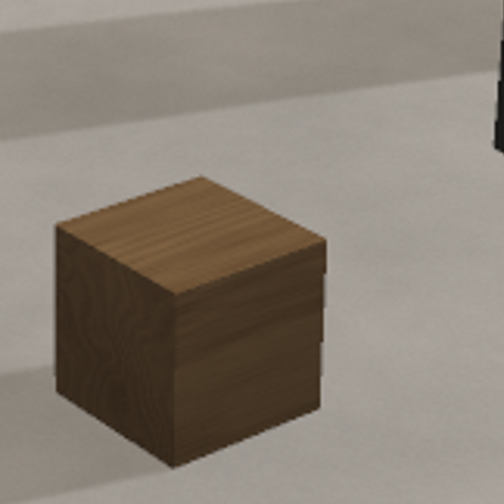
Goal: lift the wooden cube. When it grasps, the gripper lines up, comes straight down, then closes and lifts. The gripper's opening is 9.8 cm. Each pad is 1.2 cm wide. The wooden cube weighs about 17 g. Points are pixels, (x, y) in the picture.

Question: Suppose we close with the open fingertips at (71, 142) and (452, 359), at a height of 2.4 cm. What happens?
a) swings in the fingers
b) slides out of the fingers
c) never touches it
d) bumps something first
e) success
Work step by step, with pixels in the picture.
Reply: Way in: clear.
The fingers overlap it by 0.6 cm from their tips.
Width at the pads: 3.0 cm
Once gripped, the pads press on it head-on.
Weight: about 17 g
Center of mass: (188, 317), 1.3 cm horizontally from the middle of where it's gripped
The pads can hold that.
Answer: e
